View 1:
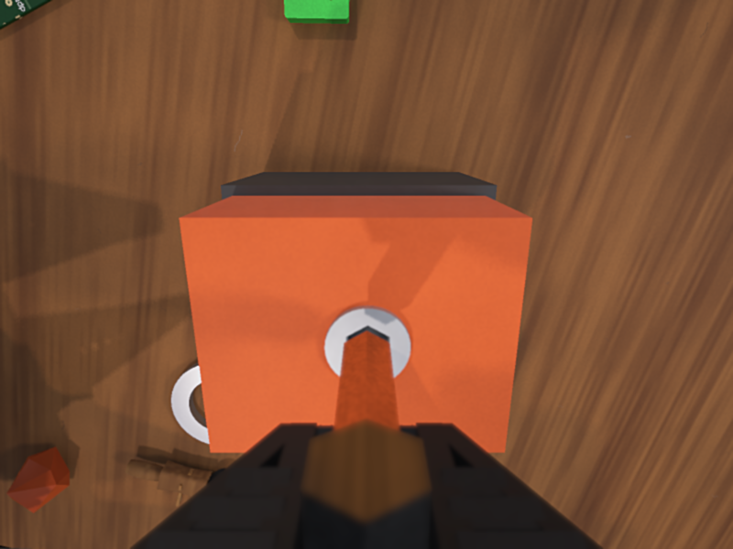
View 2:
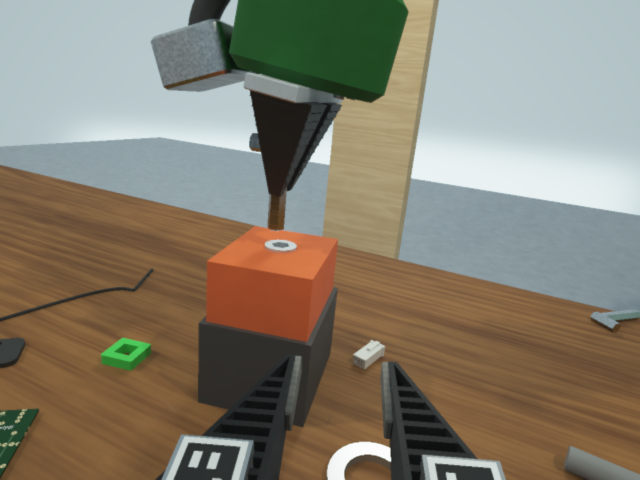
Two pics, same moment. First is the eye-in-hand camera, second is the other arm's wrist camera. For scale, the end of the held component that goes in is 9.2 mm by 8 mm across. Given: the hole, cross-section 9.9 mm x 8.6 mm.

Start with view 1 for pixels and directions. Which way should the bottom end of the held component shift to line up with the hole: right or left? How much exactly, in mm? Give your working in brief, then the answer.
Tip at [366, 353], hole at [367, 348]
Gap along the axis ≈ 8.4 mm
Pushed straight in, it lands at [366, 332]
Its miss has a component of 0.8 px left
Scale that way ≈ 5.13 px/mm
Offset = 0.8 / 5.13 = 0.2 mm
Answer: 0.2 mm right
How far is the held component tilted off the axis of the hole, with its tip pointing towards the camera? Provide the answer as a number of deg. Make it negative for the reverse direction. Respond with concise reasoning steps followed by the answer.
If it were straight, the held component would be seen about 28° from end-on
It's seen about 28° from end-on
Its rear end leans 28 - 28 = 0°
Answer: 0
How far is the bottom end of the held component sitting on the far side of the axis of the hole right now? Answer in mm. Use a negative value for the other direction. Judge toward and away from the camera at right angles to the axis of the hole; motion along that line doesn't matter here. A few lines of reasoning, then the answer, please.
View 1: tip at [366, 353], hole at [367, 348]
View 2: tip at [275, 229], hole at [280, 244]
Let g be the gap along the axis, d the offset away from view 1's camera, and s the offset to the right in view 1
s ≈ -0.2 mm
In view 1 it looks 0.8 mm out along the axis: 0.46 g + 0.89 d = 0.8
In view 2 it looks 8.2 mm out along the axis: 0.94 g - 0.09 d + 0.32 s = 8.2
Solving: g = 8.5 mm, d = -3.5 mm
Answer: -3.5
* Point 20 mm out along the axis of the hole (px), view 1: [368, 409]
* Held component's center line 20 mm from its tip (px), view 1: [366, 426]
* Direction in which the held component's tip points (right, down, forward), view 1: [0.00, -0.30, 0.95]
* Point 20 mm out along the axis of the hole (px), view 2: [283, 208]
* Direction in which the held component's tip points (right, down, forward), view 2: [-0.09, 0.95, 0.31]
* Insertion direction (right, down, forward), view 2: [-0.09, 0.95, 0.31]
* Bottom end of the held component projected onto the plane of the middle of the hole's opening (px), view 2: [274, 243]
